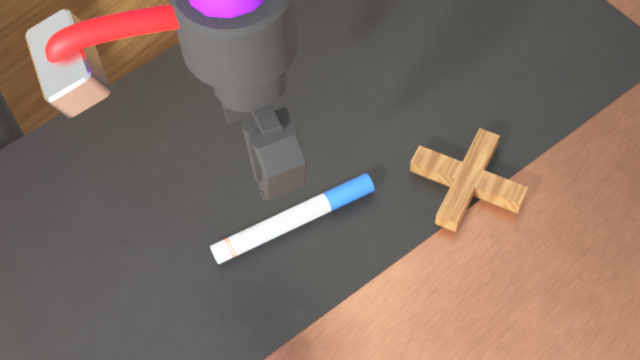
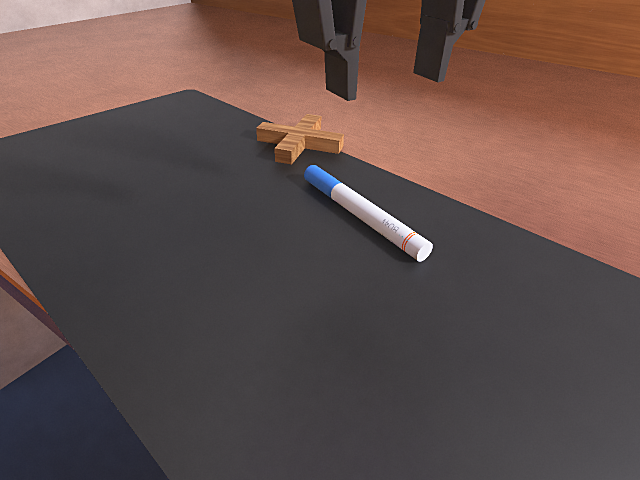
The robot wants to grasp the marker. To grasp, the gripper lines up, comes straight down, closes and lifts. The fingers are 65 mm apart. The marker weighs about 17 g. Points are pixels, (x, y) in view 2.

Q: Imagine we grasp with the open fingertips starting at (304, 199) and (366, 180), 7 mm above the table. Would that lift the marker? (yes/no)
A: yes
